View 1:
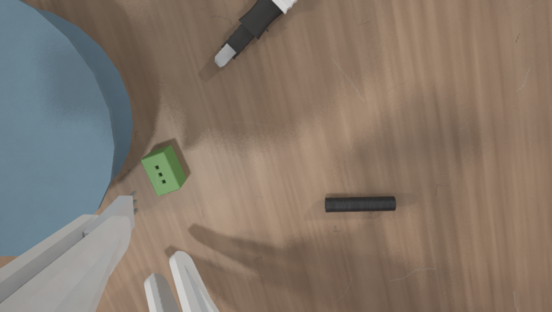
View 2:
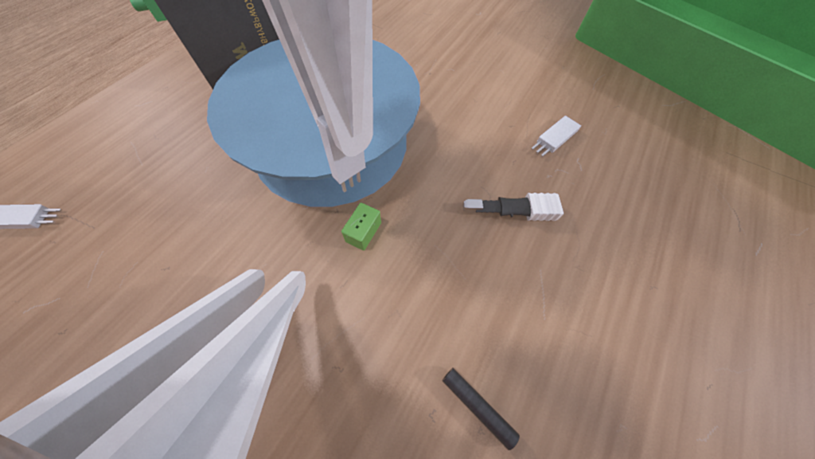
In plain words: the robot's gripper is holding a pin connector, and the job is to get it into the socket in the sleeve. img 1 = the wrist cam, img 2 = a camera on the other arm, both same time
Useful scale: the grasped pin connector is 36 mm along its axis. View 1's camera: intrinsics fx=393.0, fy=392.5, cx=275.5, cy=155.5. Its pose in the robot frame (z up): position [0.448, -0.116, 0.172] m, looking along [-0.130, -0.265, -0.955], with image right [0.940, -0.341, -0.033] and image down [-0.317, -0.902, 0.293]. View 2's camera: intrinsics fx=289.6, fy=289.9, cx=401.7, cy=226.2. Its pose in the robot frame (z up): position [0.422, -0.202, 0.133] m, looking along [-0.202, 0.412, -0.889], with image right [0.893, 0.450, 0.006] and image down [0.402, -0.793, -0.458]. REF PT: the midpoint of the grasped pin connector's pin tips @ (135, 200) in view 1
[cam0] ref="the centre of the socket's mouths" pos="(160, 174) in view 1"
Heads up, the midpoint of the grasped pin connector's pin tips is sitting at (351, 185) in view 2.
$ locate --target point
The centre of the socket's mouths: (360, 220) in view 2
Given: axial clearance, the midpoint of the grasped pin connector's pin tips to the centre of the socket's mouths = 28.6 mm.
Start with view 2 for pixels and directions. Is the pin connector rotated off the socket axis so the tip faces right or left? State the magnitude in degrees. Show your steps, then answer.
Tip at (351, 185)
10 mm back along its center line: (348, 170)
If it were straight, that would be at (347, 169)
The difference has a component of 0.9 px right
At about 2.81 px/mm, that's 0.9 / 2.81 = 0.3 mm
Its rear end leans asin(0.3 / 10) = 2° that way, so its tip points left
=> 2° left
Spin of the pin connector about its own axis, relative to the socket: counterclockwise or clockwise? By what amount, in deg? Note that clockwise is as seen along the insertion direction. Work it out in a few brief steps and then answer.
Across its tip, its midline runs from (343, 191) to (360, 180)
Matched to the socket, that would run from (346, 193) to (357, 178)
So it's rolled about 22° clockwise
=> 22° clockwise
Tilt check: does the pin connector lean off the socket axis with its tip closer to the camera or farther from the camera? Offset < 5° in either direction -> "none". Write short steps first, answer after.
If it were straight, the pin connector would be seen about 36° from end-on
It's seen about 35° from end-on
Its rear end leans 36 - 35 = 1° closer to the camera, so its tip points farther from the camera
=> none
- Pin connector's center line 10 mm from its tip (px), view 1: (126, 212)
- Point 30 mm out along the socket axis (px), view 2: (351, 183)
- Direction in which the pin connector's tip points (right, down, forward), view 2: [-0.05, 0.44, 0.90]
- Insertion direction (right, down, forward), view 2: [-0.01, 0.46, 0.89]
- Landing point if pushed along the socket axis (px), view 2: (360, 220)
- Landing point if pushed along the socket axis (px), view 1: (160, 174)
